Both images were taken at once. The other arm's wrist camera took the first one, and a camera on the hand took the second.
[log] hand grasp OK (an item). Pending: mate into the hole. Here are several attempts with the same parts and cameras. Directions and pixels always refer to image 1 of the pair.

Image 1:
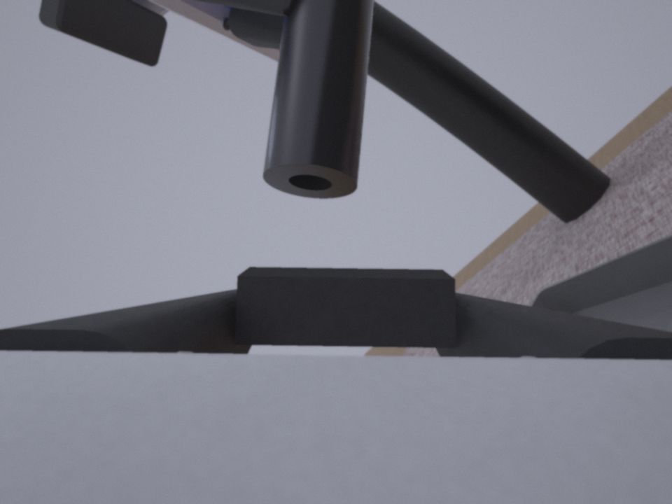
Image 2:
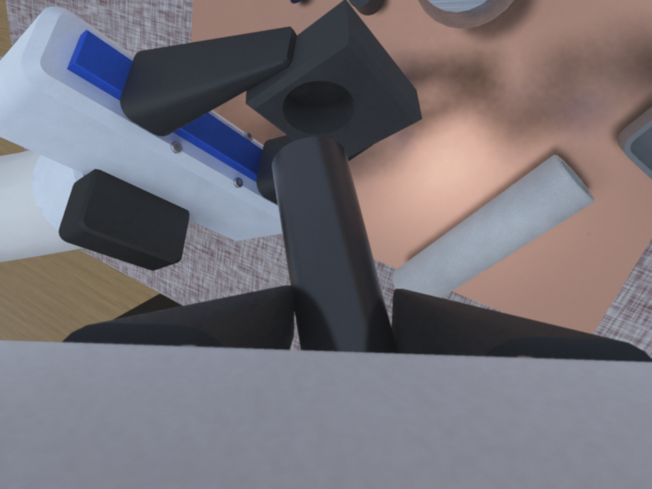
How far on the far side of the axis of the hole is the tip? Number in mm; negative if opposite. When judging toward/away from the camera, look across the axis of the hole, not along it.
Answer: -3.0
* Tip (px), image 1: (310, 182)
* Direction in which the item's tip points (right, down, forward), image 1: [-0.09, 0.97, -0.20]

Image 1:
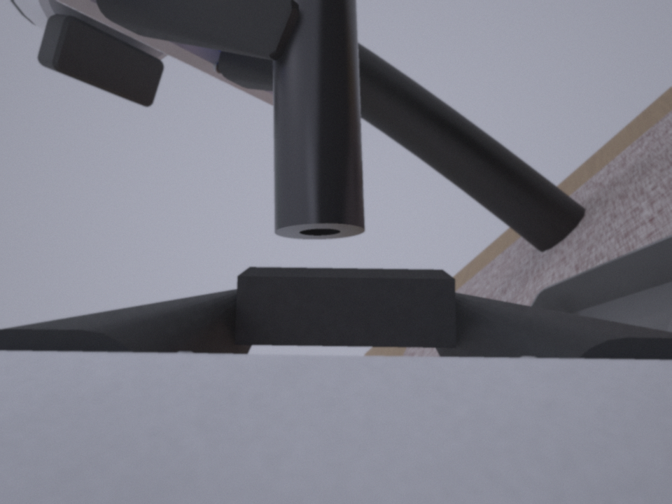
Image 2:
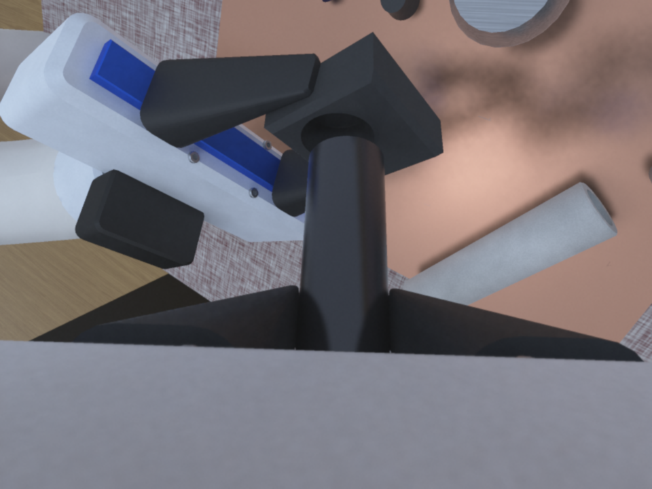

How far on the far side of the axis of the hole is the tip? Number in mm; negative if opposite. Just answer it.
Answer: 3.6
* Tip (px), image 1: (320, 232)
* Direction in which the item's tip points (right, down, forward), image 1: [0.03, 0.99, -0.13]

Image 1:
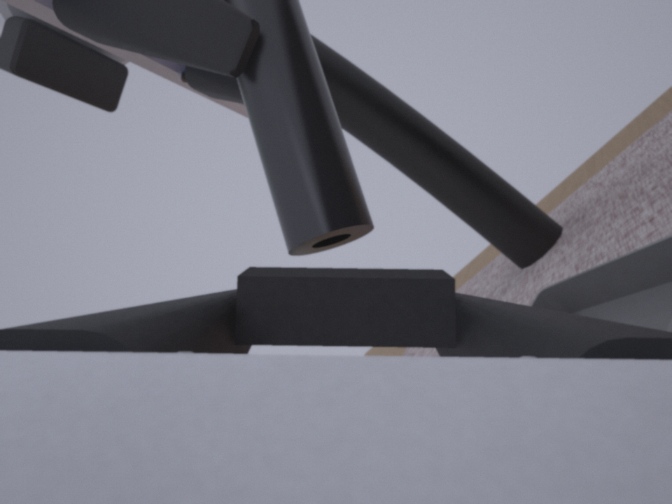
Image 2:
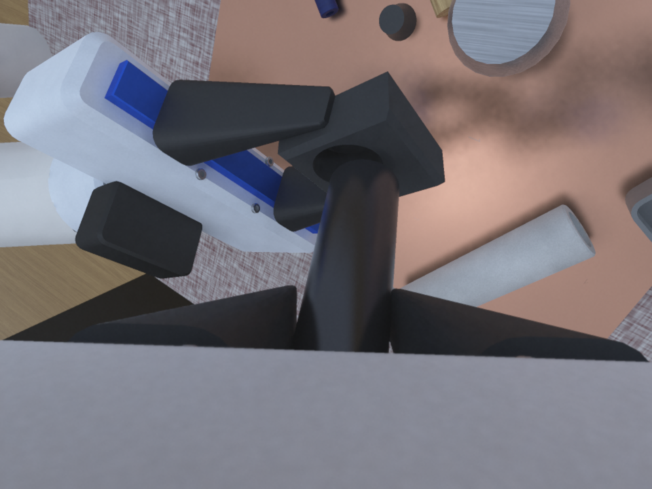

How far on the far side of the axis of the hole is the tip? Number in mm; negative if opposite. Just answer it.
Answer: 4.6
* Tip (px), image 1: (331, 241)
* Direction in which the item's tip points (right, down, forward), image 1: [0.30, 0.94, -0.16]

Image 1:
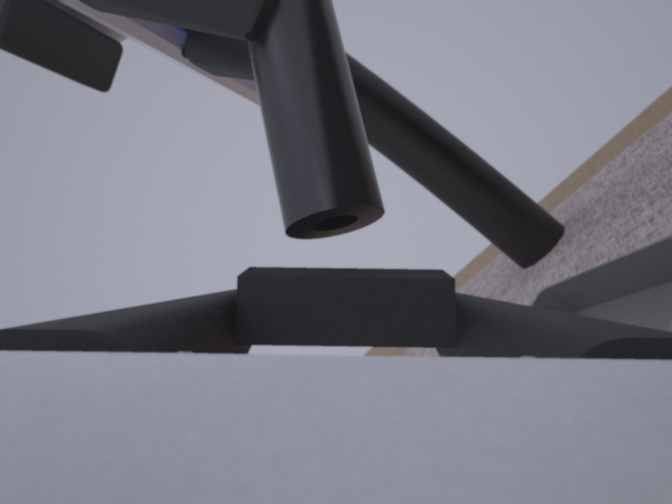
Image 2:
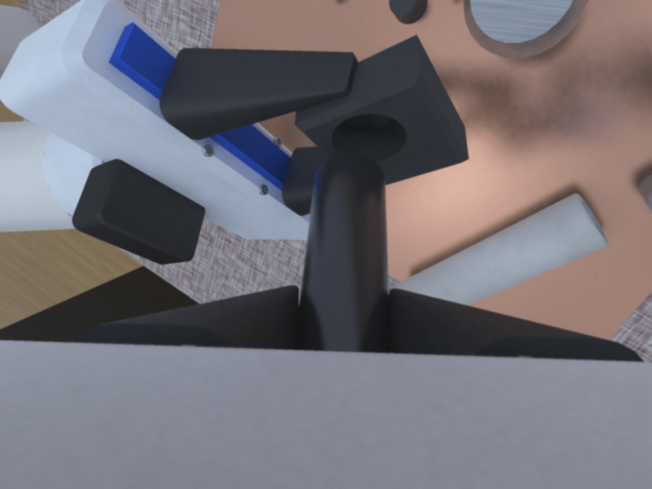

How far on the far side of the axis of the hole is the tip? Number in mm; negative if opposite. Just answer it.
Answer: -9.6
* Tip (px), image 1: (335, 223)
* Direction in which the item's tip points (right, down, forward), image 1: [0.21, 0.96, -0.21]

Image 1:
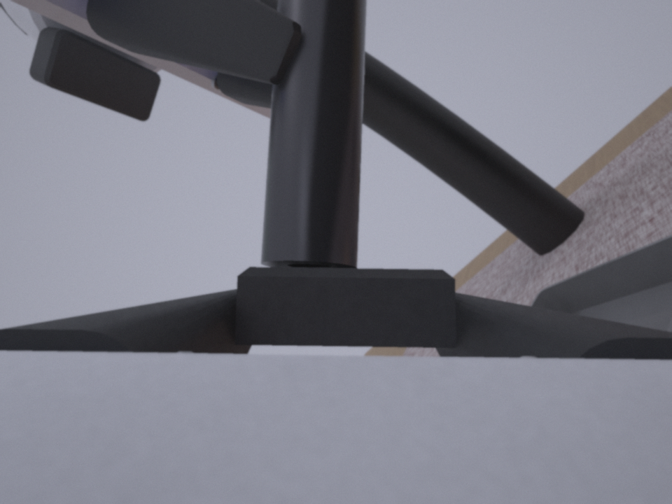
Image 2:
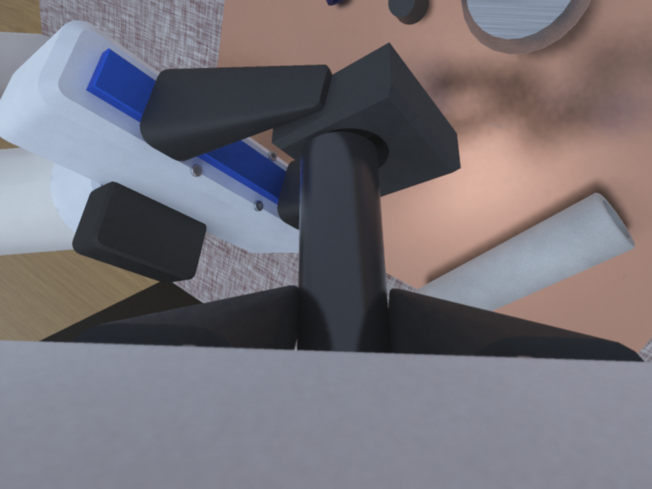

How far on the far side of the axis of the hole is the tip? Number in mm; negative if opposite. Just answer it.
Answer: -2.4
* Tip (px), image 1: (309, 266)
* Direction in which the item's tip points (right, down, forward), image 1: [-0.04, 0.99, -0.13]
